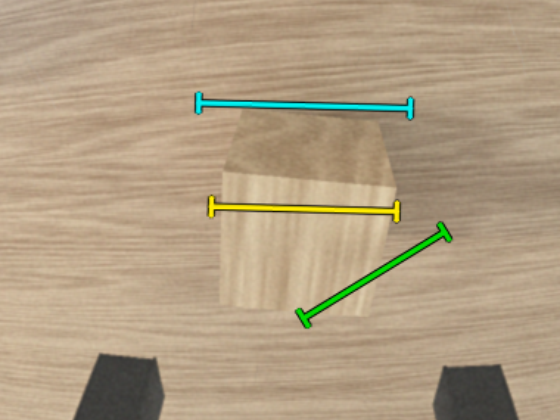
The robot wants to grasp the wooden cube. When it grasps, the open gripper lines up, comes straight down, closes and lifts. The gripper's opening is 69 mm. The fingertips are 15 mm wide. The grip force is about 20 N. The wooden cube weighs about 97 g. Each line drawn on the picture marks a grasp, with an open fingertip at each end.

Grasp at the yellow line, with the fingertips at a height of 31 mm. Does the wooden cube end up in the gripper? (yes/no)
yes
